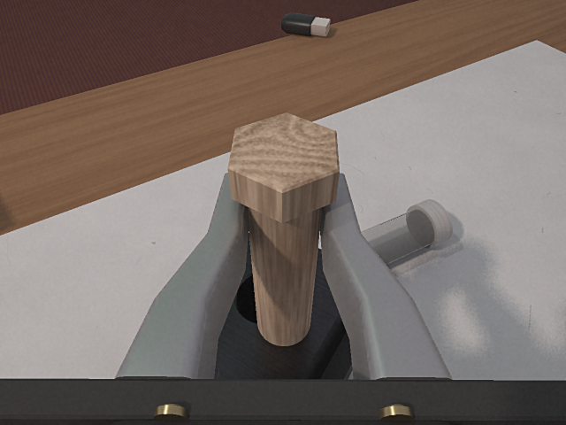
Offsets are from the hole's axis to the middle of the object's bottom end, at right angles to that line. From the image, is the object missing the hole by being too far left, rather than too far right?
No
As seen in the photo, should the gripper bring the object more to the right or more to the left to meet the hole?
It should bring it more to the left.
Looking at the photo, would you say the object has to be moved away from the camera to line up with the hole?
Yes
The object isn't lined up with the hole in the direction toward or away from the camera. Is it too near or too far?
Too near
